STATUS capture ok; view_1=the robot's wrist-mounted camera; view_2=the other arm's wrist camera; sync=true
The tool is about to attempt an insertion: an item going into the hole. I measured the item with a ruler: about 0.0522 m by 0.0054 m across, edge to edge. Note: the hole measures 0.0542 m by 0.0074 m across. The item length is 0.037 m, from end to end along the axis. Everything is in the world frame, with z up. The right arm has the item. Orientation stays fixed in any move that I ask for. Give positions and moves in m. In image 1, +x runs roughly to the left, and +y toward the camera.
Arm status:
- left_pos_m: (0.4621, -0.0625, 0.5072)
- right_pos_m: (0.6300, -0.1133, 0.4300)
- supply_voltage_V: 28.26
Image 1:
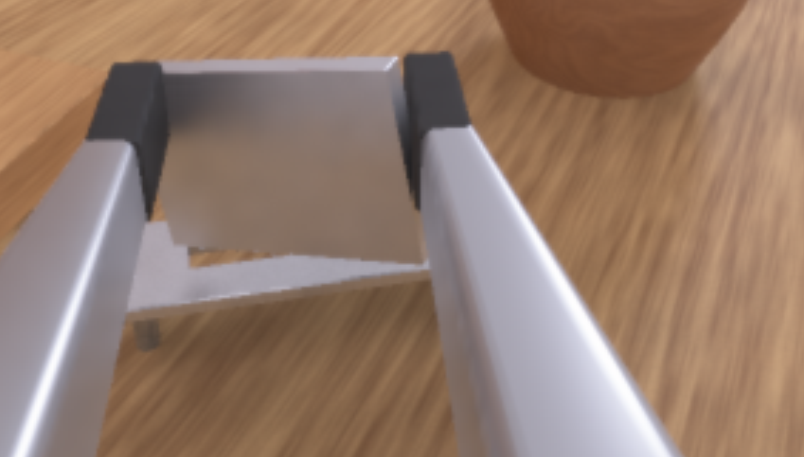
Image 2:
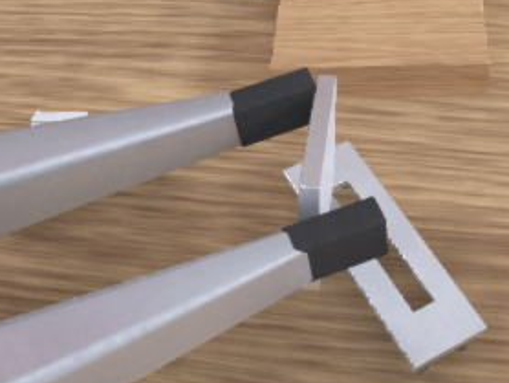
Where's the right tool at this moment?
(0.6300, -0.1133, 0.4300)
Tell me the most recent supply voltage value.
28.26 V
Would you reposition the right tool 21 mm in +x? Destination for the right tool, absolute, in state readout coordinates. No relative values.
(0.6510, -0.1133, 0.4300)
